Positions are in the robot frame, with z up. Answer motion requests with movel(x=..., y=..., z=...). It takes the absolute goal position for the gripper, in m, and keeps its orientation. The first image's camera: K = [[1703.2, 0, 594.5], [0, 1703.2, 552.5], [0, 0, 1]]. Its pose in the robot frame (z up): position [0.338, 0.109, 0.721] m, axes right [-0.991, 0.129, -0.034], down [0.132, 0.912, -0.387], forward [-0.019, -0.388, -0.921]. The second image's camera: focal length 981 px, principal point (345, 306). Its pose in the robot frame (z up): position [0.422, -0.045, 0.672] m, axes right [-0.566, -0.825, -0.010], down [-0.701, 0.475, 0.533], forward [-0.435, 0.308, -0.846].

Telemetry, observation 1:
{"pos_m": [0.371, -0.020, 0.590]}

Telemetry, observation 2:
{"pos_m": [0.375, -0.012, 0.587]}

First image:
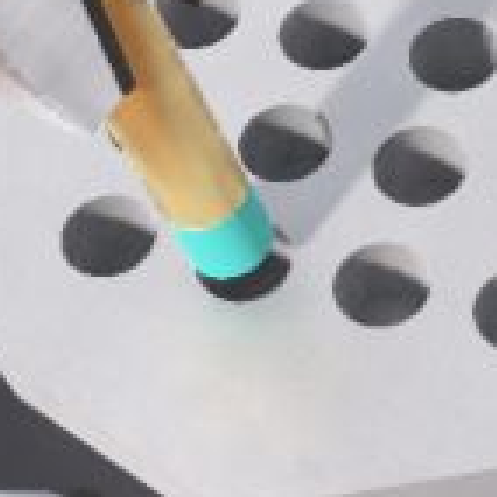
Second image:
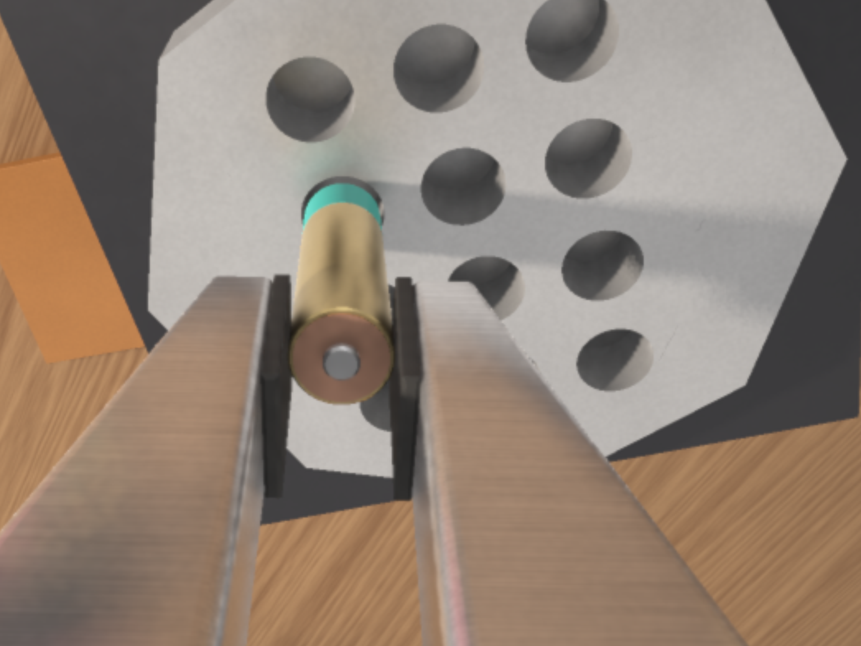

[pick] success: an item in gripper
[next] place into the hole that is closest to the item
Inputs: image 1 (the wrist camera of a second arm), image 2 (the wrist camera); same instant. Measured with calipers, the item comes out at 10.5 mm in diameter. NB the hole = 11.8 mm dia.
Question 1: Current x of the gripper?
0.375 m

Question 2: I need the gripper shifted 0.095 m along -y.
movel(x=0.375, y=-0.107, z=0.587)
